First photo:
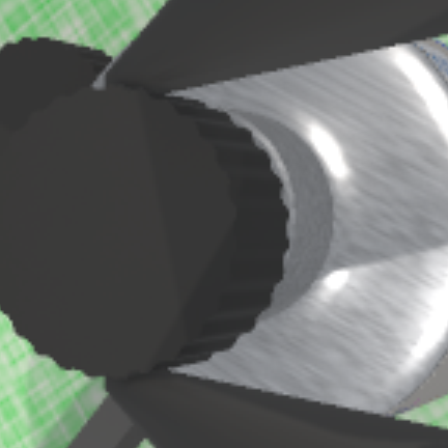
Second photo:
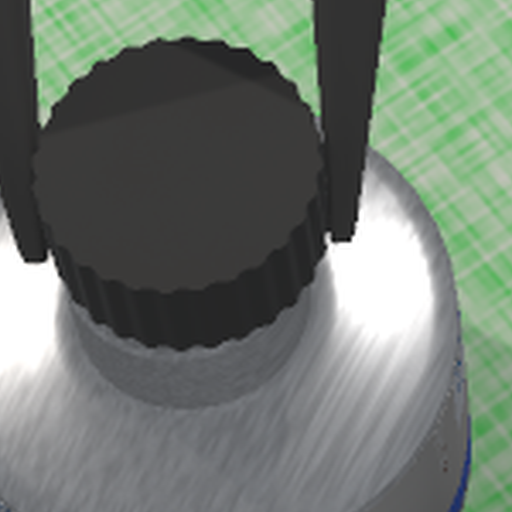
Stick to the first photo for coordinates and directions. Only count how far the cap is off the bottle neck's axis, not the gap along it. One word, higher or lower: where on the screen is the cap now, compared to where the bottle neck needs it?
lower
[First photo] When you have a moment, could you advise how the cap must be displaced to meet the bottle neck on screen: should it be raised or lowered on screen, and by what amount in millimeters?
Raised, 2.3 mm
